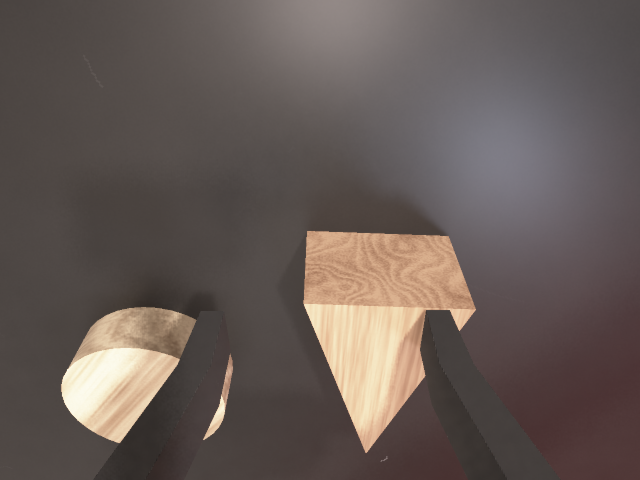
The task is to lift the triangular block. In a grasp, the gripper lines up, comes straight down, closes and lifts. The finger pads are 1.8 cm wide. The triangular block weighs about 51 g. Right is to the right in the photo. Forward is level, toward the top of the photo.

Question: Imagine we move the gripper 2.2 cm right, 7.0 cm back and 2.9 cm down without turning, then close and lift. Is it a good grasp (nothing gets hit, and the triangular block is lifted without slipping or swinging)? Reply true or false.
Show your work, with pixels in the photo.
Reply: Open fingertips: [303, 395] and [442, 395]
Their height above the table: 1.2 cm
Way in: clear.
The fingers overlap it by 2.8 cm from their tips.
Width at the pads: 0.4 cm
Once gripped, the pads press on it about 20° from head-on.
Weight: about 51 g
Center of mass: [375, 322], 4.8 cm horizontally from the middle of where it's gripped
The pads can hold that.
Answer: true
